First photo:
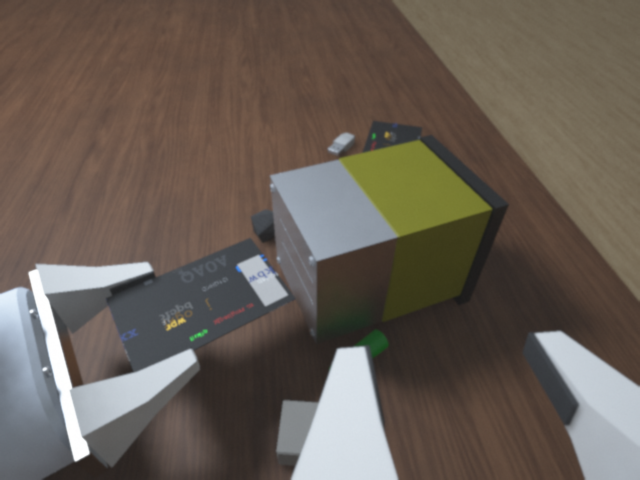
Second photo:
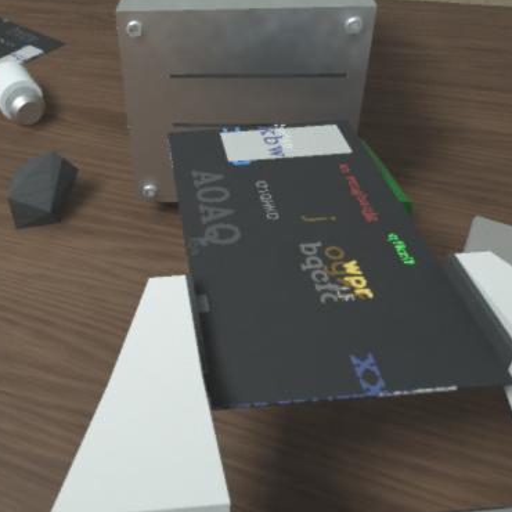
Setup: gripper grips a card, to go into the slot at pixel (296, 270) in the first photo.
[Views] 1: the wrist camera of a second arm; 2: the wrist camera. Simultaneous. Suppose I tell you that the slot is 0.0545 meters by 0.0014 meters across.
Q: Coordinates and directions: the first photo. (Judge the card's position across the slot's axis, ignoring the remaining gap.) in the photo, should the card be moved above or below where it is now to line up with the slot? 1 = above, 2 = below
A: 2
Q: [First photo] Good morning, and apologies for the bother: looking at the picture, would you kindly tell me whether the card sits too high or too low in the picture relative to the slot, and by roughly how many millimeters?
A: Too high, by 6.2 mm
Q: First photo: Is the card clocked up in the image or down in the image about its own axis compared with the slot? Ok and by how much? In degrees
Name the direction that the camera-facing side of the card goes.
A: 2° down
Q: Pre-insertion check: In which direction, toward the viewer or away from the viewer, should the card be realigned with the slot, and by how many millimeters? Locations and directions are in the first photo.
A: Away from the viewer, 7.0 mm
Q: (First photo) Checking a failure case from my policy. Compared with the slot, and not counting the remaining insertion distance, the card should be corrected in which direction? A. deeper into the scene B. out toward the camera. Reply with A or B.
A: A
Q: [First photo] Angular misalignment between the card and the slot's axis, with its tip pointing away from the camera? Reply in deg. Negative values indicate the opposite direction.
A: 7
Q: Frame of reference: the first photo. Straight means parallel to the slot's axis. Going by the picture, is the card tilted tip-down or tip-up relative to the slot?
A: tip-up
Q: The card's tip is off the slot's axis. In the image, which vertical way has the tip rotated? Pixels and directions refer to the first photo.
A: Up
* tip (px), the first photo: (271, 266)
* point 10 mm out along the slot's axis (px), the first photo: (280, 275)
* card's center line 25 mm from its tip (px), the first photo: (232, 284)
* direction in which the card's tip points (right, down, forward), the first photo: [0.84, -0.38, 0.39]
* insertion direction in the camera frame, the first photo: [0.93, -0.26, 0.28]
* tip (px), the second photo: (257, 127)
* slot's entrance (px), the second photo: (255, 125)
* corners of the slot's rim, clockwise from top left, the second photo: (175, 123), (339, 124), (338, 128), (175, 126)
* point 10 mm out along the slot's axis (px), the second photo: (256, 143)
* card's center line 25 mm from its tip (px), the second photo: (278, 179)
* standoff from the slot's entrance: 14.6 mm
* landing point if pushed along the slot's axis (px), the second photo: (256, 101)
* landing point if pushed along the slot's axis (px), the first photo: (295, 259)
